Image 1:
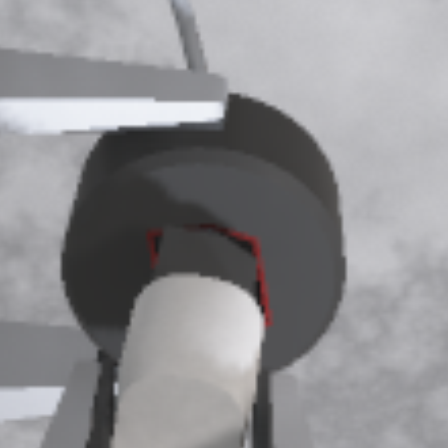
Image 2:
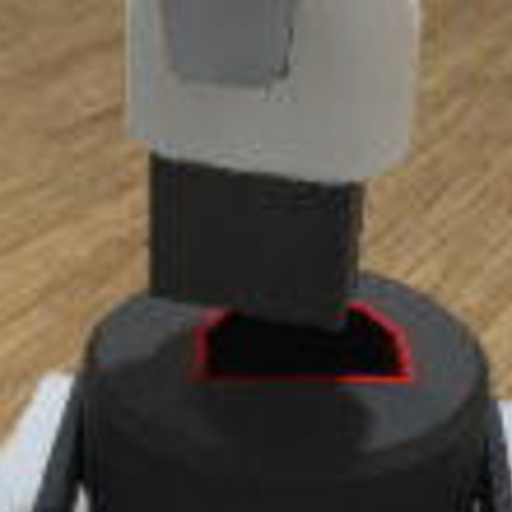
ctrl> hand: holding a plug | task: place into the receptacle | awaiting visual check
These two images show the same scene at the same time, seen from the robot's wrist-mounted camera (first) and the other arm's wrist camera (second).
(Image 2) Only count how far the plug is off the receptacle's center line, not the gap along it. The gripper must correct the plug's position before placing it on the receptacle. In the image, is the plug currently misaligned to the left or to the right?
To the left
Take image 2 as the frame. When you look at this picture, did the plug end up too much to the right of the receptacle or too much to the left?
left
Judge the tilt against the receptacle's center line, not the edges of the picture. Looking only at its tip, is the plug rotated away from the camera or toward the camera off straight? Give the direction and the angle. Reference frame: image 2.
Away from the camera, 3.3°
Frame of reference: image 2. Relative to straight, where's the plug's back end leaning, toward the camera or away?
It's leaning toward the camera.
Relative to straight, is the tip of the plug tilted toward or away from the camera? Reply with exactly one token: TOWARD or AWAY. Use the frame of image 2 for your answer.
AWAY
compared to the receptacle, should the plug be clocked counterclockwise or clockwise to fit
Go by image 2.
counterclockwise
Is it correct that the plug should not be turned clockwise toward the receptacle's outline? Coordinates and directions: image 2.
Yes
